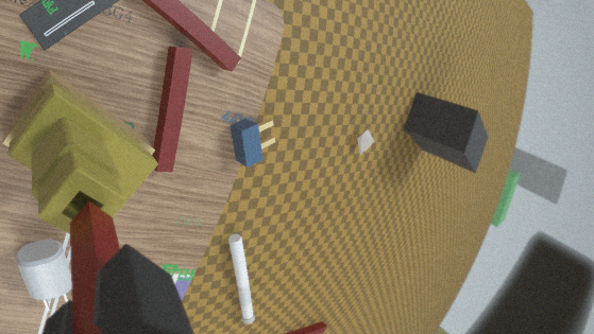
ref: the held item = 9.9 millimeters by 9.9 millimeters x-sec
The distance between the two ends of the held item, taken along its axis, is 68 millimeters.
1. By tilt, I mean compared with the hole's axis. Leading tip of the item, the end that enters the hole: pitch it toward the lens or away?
Toward the lens
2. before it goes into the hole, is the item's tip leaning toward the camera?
no
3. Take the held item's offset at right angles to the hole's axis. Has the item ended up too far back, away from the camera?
Yes
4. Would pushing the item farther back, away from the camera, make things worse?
Yes
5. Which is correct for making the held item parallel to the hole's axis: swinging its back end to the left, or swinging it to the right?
Right
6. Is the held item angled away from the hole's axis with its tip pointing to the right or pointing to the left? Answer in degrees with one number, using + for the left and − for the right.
-4
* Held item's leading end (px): (91, 220)
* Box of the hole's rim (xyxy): [60, 190, 104, 226]
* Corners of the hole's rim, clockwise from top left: (79, 190), (104, 205), (85, 226), (60, 213)
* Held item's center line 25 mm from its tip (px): (97, 266)
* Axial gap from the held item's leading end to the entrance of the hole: 3 mm
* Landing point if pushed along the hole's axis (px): (89, 214)
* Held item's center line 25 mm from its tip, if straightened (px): (105, 271)
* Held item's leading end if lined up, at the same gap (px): (83, 214)
